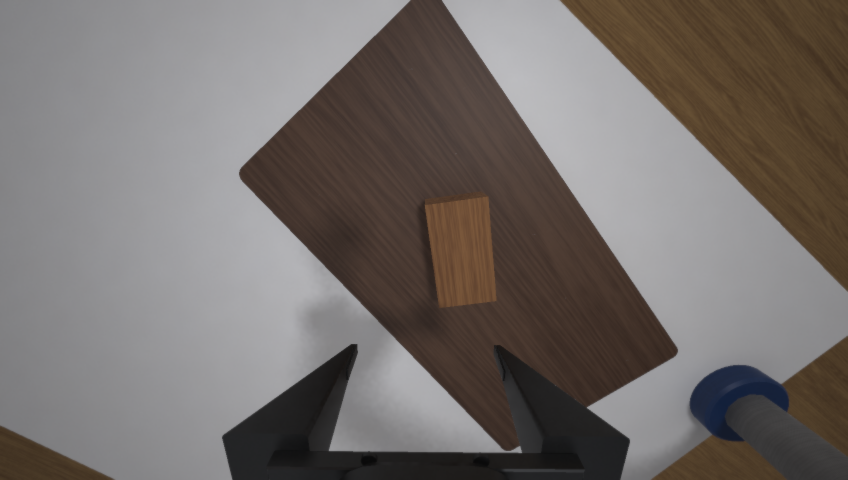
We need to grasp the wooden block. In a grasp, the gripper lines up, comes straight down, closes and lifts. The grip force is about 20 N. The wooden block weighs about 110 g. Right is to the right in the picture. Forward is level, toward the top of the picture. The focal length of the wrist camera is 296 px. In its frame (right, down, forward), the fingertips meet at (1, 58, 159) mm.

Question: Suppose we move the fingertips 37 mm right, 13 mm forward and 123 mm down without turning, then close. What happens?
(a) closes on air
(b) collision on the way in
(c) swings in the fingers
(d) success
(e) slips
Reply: d

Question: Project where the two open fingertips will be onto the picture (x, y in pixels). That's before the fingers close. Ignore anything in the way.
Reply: (426, 251) and (505, 252)

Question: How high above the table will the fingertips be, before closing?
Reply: 26 mm

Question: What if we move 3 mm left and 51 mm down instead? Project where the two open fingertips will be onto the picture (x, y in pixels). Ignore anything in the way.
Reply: (370, 302) and (473, 302)

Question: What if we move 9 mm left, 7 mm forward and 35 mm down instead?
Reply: (354, 304) and (468, 304)

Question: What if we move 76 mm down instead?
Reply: (379, 287) and (472, 287)

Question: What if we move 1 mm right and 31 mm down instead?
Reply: (369, 317) and (484, 318)
